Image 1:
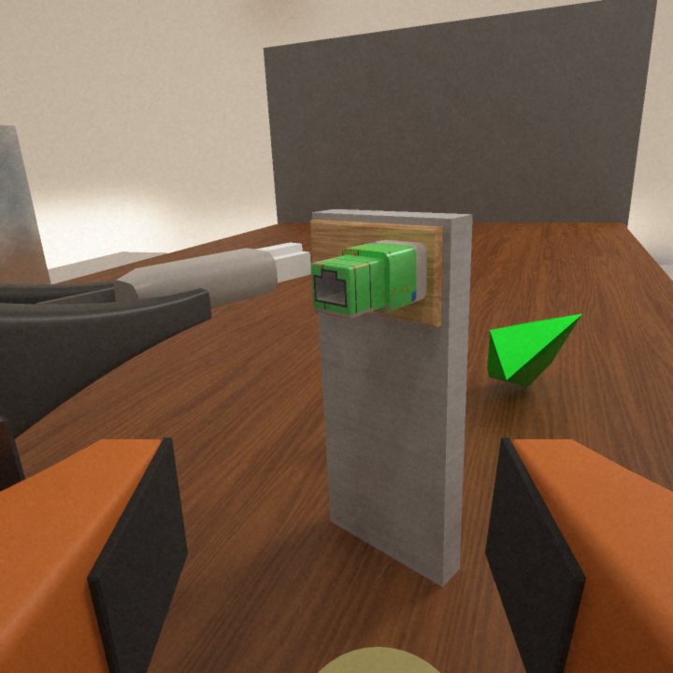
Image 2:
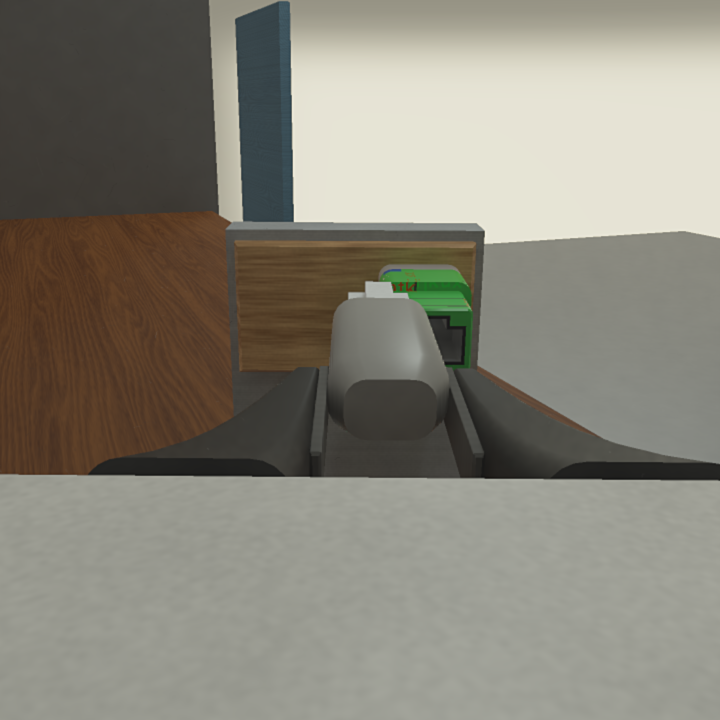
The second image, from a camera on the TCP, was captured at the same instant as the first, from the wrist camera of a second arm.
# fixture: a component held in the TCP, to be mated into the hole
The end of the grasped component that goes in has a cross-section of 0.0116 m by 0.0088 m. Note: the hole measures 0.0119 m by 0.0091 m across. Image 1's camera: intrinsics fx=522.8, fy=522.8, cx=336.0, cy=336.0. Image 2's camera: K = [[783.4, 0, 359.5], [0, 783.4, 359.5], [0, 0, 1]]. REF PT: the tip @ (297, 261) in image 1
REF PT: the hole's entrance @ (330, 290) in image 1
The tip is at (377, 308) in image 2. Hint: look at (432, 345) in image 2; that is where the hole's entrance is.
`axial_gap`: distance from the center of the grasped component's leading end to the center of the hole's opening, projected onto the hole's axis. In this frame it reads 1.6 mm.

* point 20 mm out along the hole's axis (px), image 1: (278, 305)
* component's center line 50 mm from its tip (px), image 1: (144, 295)
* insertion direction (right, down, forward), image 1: [0.69, -0.26, 0.68]
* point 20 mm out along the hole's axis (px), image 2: (443, 378)
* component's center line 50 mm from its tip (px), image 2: (388, 398)
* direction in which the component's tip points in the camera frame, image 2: [-0.01, -0.31, 0.95]
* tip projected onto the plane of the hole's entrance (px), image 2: (377, 306)
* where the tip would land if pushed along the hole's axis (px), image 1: (301, 260)

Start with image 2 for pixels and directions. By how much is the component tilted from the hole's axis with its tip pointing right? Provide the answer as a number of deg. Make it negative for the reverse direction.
0.0

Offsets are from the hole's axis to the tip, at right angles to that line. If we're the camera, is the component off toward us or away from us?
toward us

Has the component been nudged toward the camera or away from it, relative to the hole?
Toward it
